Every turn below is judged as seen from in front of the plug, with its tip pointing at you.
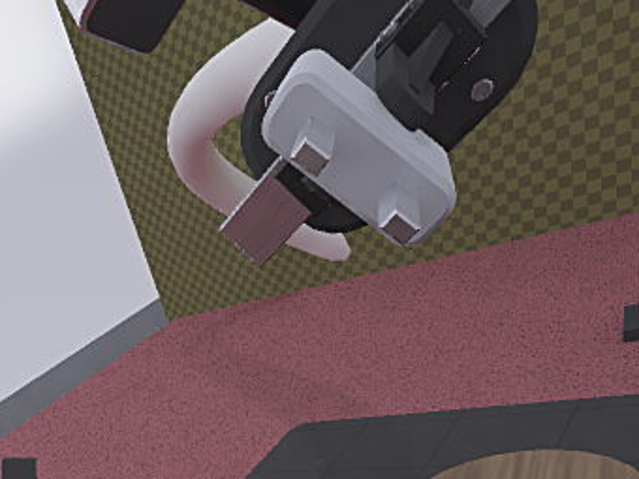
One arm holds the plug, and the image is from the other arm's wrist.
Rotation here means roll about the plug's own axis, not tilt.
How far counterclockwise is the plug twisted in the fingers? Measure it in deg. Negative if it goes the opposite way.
5

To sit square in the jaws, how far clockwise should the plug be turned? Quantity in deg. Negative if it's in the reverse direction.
5
